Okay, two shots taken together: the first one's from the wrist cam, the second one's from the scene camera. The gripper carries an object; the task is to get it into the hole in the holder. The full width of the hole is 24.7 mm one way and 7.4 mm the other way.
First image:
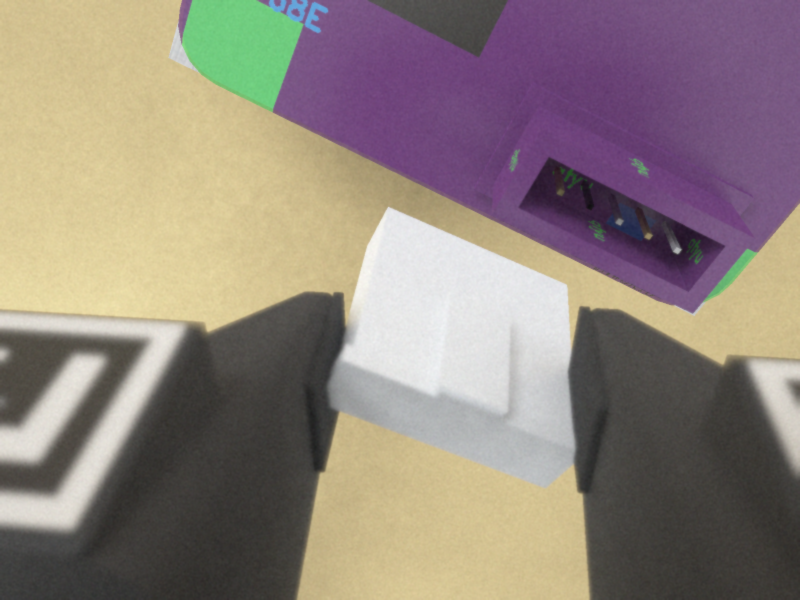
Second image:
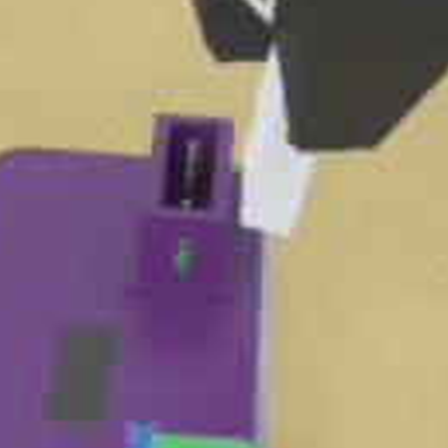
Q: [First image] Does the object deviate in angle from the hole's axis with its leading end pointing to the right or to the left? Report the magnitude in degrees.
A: Right, 2°

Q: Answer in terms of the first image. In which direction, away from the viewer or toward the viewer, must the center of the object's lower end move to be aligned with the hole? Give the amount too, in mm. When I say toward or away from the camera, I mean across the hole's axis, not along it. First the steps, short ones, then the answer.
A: The first image: leading end at (467, 264), hole at (621, 226)
The second image: leading end at (265, 192), hole at (190, 164)
Let g be the gap along the axis, d the offset away from the first image's camera, and s the offset to the right in the first image
s ≈ -18.9 mm
In the first image it looks -1.3 mm out along the axis: 0.43 g + 0.88 d + 0.21 s = -1.3
In the second image it looks -3.2 mm out along the axis: 0.86 g + 0.28 d + 0.43 s = -3.2
Solving: g = 5.6 mm, d = 0.3 mm
Final answer: Toward, 0.3 mm

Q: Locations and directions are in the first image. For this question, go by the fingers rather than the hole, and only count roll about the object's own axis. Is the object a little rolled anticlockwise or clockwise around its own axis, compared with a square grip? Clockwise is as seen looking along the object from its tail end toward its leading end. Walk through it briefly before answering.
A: Across its leading end, its midline runs from (377, 225) to (552, 300)
Square in the fingers, that would run from (370, 256) to (566, 271)
So it's rolled about 24° clockwise
Final answer: Clockwise

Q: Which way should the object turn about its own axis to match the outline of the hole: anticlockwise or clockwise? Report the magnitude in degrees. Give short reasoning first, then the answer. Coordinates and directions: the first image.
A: Across its leading end, its midline runs from (377, 225) to (552, 300)
Matched to the hole, that would run from (377, 226) to (552, 300)
So it's rolled about 0°
Final answer: 0°

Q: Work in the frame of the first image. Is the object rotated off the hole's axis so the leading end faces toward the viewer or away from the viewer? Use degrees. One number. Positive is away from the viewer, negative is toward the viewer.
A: -13

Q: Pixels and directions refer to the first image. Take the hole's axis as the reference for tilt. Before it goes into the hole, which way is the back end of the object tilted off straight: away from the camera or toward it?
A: The back end is tilted 13° away from the camera.
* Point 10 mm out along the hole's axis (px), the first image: (632, 263)
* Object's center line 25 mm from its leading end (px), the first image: (450, 427)
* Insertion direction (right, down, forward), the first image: [0.14, -0.50, 0.86]
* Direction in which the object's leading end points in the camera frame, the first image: [0.14, -0.67, 0.73]
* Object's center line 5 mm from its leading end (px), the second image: (275, 161)
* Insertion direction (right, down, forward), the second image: [-0.10, 0.89, 0.45]
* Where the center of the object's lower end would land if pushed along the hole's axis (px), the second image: (262, 226)
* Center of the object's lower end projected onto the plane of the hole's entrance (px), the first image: (469, 244)

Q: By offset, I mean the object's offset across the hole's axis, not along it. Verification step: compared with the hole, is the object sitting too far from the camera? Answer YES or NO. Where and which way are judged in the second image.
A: NO
